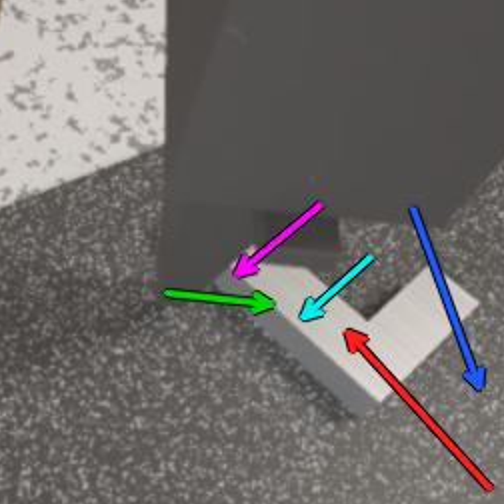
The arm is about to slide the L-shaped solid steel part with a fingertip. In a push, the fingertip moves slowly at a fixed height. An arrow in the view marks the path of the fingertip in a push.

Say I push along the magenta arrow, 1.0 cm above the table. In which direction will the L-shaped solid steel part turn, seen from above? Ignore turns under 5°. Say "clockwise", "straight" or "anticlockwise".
anticlockwise
